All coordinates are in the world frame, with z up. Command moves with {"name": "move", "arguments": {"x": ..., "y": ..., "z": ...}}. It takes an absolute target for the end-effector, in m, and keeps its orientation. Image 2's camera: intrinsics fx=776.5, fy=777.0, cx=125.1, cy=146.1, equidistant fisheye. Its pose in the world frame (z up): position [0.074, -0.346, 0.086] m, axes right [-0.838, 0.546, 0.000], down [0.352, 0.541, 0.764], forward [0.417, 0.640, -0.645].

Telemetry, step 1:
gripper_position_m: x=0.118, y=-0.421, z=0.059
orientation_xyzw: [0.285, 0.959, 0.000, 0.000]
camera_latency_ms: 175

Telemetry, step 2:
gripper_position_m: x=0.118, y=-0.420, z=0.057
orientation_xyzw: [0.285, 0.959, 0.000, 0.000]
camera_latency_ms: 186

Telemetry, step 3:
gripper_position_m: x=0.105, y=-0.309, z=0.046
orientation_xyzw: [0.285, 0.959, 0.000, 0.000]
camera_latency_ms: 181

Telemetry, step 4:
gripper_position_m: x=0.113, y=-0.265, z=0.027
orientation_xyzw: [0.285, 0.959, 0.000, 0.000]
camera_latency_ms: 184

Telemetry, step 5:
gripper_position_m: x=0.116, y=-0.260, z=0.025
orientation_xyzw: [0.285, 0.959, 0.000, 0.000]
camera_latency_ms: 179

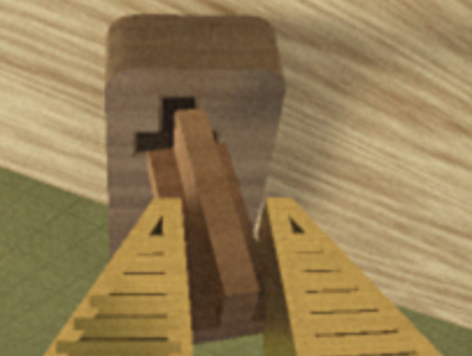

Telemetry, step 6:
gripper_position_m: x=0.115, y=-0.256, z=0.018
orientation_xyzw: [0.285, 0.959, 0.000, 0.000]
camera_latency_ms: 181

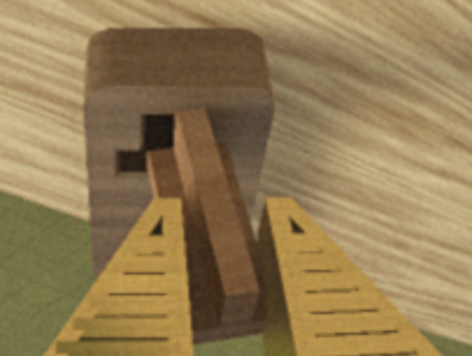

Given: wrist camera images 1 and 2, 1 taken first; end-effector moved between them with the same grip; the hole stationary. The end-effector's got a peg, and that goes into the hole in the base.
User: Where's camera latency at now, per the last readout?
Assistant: 181 ms
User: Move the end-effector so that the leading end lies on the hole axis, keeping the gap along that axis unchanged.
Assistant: {"name": "move", "arguments": {"x": 0.121, "y": -0.255, "z": 0.018}}
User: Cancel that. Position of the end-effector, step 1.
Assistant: x=0.118, y=-0.421, z=0.059
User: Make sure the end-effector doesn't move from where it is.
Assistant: {"name": "move", "arguments": {"x": 0.115, "y": -0.256, "z": 0.018}}
